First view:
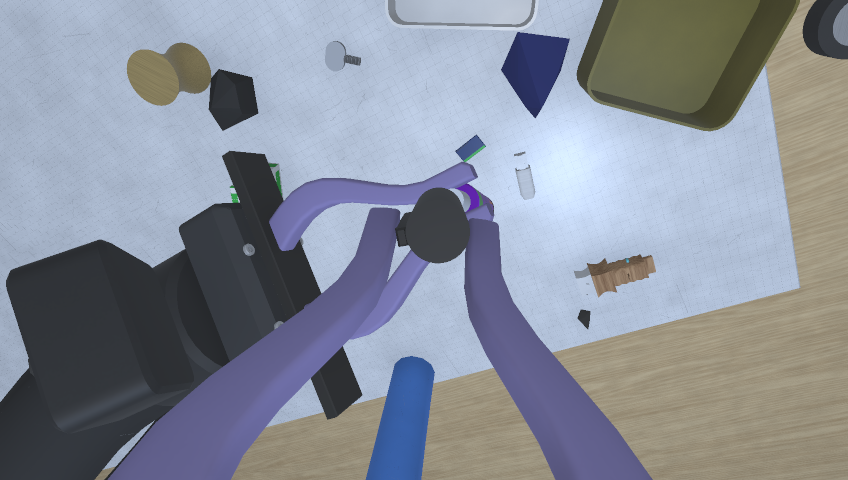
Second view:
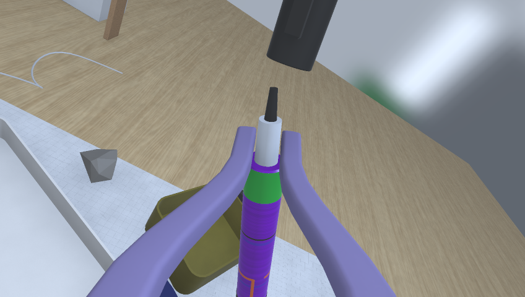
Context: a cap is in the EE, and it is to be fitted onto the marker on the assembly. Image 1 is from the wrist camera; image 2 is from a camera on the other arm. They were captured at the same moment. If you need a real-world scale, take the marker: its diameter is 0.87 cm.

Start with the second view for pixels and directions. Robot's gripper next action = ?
Swing the cap's back end 12.0 deg left and 6.0 deg towards the camera, pivoting on its leading end. Move the cap 4 mm left and 2 mm away from the camera. Then push it straight on.
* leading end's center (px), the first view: (438, 211)
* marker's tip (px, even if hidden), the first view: (446, 198)
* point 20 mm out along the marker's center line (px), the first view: (434, 194)
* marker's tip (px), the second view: (273, 88)
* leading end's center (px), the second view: (288, 63)
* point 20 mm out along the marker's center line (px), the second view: (281, 19)
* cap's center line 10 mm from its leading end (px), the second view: (300, 28)
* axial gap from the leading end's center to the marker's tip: 9 mm
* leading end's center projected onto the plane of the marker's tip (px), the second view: (284, 91)
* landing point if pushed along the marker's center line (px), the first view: (443, 211)
